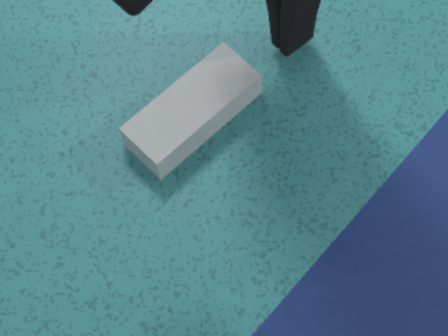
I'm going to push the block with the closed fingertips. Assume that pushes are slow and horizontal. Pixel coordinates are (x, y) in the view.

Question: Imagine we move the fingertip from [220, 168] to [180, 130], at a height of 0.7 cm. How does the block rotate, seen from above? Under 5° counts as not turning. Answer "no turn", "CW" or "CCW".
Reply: CW
